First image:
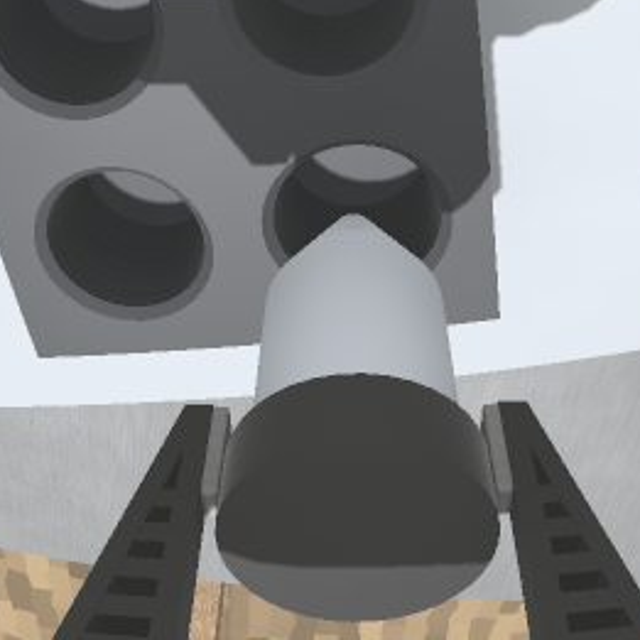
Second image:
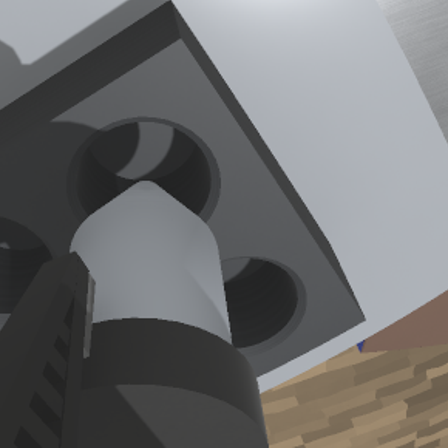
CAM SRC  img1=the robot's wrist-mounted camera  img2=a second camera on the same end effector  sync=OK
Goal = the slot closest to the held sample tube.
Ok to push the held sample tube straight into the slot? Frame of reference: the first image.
Yes. It's lined up and straight, so guide it straight in.
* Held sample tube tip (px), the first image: (353, 230)
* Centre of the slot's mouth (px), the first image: (357, 225)
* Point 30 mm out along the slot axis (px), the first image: (359, 326)
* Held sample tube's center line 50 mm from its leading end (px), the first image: (355, 414)
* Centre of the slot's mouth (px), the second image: (143, 187)
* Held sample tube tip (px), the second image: (145, 194)
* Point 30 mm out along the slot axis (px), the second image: (145, 264)
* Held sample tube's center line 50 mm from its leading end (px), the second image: (141, 349)
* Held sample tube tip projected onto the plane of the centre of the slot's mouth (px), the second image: (145, 190)
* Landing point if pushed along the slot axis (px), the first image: (353, 225)
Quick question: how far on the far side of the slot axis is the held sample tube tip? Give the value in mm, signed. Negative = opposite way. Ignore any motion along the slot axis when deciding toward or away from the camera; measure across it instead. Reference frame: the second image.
0.6
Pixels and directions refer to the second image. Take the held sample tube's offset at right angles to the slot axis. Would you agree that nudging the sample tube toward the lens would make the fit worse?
No
